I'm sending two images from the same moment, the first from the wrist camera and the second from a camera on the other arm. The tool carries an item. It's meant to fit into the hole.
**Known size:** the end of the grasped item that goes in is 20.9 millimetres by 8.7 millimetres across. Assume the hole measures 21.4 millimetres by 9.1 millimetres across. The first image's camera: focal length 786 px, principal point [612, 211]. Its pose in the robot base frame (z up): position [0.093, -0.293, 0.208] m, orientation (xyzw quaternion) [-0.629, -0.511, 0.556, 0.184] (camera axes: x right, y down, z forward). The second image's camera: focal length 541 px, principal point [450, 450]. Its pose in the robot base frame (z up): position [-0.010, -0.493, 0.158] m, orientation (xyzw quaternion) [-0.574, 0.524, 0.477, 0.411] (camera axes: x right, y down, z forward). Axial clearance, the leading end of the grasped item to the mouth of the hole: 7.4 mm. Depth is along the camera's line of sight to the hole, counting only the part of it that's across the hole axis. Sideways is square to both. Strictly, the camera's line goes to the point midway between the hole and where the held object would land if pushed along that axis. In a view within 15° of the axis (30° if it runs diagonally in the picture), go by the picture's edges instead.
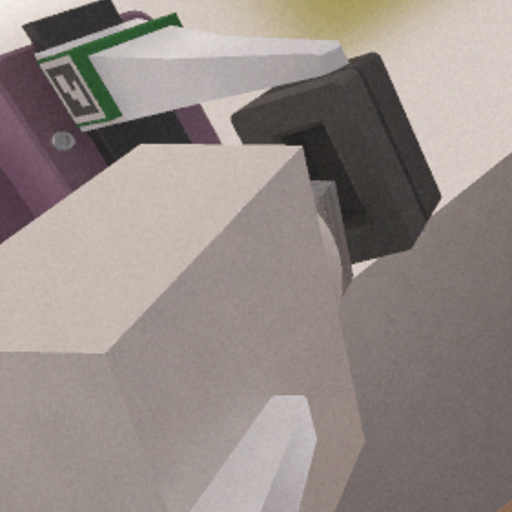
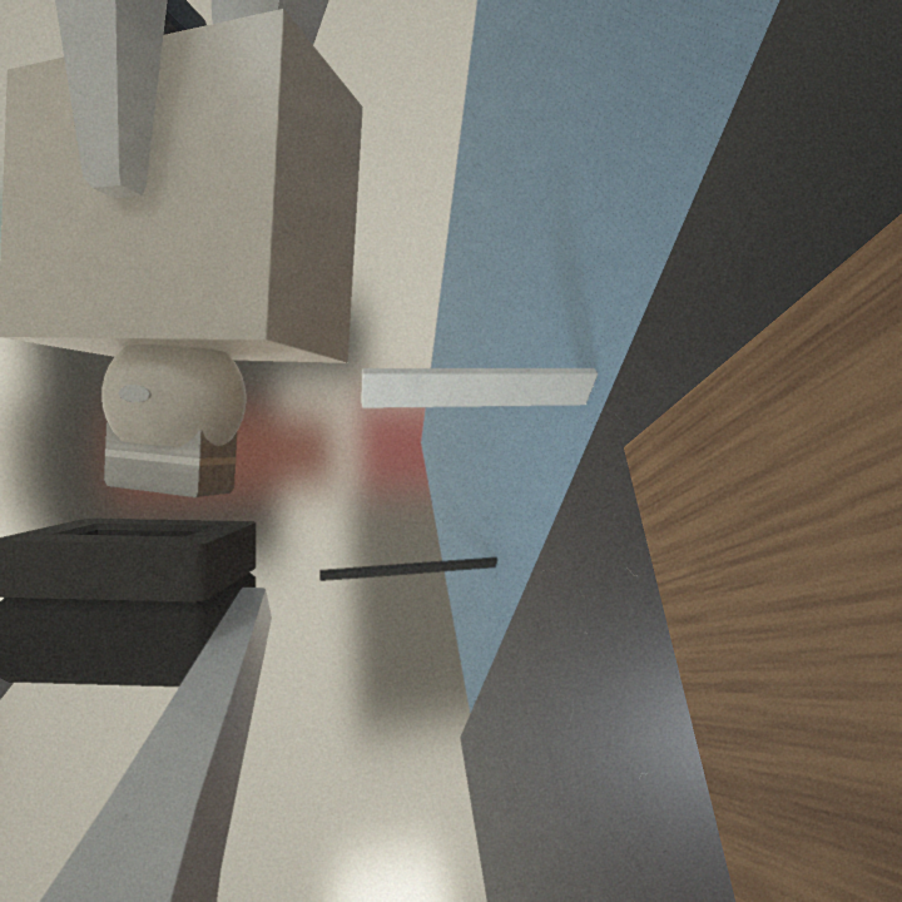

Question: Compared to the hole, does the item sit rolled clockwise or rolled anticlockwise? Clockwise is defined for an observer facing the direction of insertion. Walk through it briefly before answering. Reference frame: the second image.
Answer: Across its tip, its midline runs from [150, 491] to [187, 487]
Matched to the hole, that would run from [156, 492] to [181, 487]
So it's rolled about 17° clockwise
Answer: Clockwise
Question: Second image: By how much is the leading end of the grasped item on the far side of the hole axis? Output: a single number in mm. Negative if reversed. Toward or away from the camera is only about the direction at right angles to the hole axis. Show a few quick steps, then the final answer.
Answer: The second image: tip at [169, 489], hole at [138, 529]
The first image: tip at [322, 228], hole at [324, 183]
Let g be the gap along the axis, d the offset away from the second image's camera, and s the offset to the right in the second image
s ≈ 5.0 mm
In the second image it looks 6.8 mm out along the axis: 0.99 g + 0.16 d = 6.8
In the first image it looks 6.6 mm out along the axis: 0.54 g - 0.84 d - 0.05 s = 6.6
Solving: g = 7.4 mm, d = -3.4 mm
Answer: -3.4
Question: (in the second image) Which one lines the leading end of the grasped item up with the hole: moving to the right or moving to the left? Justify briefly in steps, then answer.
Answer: Tip at [169, 489], hole at [138, 529]
Gap along the axis ≈ 7.4 mm
Pushed straight in, it lands at [169, 530]
Its miss has a component of 31.8 px to the right
Scale that way ≈ 6.34 px/mm
Offset = 31.8 / 6.34 = 5.0 mm
Answer: Left
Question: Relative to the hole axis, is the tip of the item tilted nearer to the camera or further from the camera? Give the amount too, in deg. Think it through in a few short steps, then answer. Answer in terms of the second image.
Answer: If it were straight, the item would be seen about 84° from end-on
It's seen about 83° from end-on
Its tail end leans 84 - 83 = 1° nearer to the camera, so its tip points further from the camera
Answer: 1° further
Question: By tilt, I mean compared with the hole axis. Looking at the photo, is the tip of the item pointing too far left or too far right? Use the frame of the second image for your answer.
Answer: It's pointing too far left.
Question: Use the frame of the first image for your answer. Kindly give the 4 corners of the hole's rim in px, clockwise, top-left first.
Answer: [277, 139], [321, 126], [369, 226], [328, 237]
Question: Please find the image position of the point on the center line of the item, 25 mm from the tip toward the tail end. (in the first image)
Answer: [264, 308]
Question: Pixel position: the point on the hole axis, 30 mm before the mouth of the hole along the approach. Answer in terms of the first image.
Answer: [251, 260]
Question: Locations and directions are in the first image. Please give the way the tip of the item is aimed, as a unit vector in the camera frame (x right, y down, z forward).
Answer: [0.04, -0.48, 0.88]
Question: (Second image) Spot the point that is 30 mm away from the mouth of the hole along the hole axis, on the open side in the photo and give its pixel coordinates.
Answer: [137, 363]
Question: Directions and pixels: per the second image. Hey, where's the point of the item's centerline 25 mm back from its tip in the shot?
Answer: [176, 349]
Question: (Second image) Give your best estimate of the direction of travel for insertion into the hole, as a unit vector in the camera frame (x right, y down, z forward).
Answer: [-0.01, 1.00, 0.03]
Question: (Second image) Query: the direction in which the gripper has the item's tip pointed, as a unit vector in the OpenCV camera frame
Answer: [-0.07, 1.00, 0.04]
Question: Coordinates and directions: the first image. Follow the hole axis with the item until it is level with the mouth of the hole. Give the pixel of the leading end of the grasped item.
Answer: [337, 211]
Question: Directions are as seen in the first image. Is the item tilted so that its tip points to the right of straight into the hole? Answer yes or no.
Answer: no
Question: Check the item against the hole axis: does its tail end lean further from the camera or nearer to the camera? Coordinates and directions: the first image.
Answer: Further
